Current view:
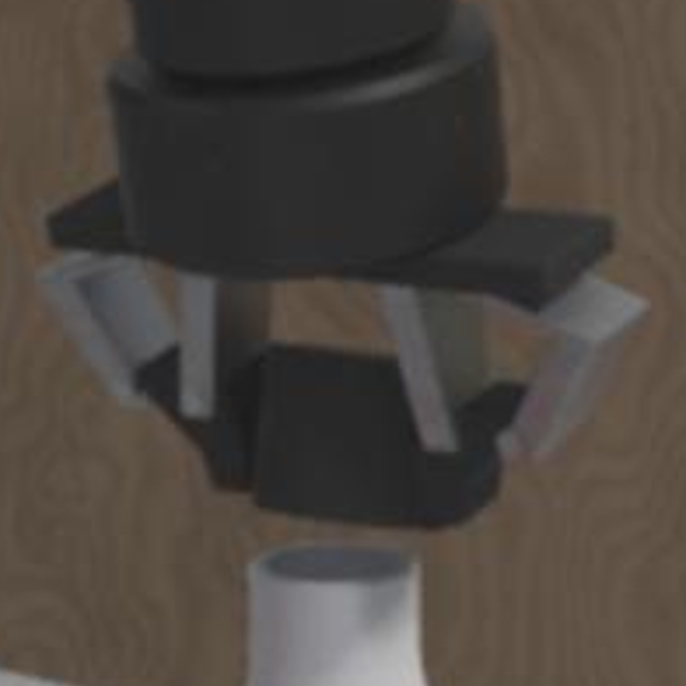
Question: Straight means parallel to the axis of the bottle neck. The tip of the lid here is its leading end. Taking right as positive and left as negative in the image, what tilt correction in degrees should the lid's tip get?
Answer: 7°
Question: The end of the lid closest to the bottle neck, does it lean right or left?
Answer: It leans left.
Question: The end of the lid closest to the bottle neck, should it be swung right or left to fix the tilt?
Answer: It should be swung right.
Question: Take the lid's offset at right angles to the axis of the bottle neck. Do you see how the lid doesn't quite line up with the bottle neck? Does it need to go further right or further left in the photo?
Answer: It needs to go further left.
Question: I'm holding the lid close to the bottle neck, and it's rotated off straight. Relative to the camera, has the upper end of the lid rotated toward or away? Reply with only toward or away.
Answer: away
